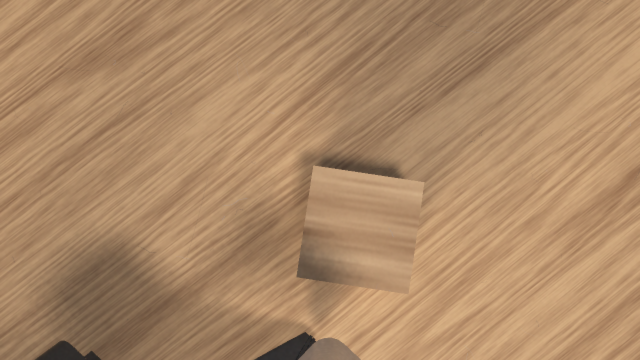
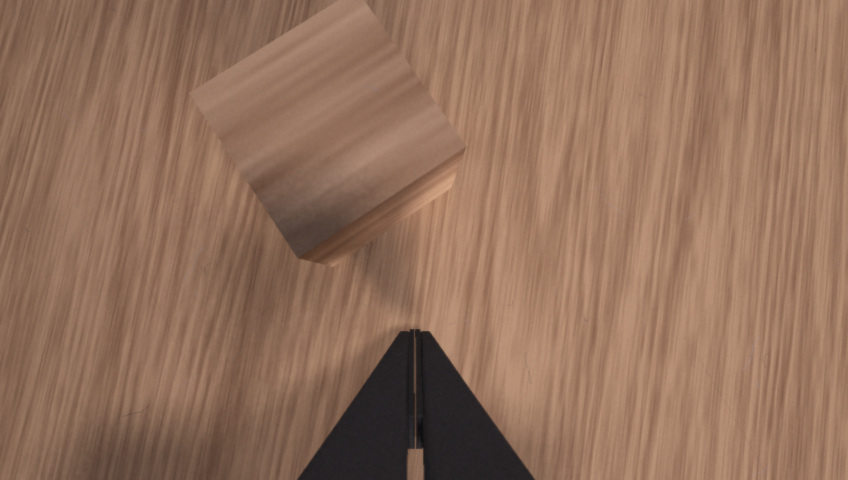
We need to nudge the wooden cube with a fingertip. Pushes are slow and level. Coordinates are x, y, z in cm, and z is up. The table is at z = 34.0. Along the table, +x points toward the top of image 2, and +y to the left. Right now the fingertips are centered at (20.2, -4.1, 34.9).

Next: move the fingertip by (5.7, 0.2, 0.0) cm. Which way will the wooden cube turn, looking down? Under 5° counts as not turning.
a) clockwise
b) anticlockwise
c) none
b

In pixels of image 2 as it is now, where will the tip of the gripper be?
(407, 154)

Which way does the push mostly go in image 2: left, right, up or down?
up
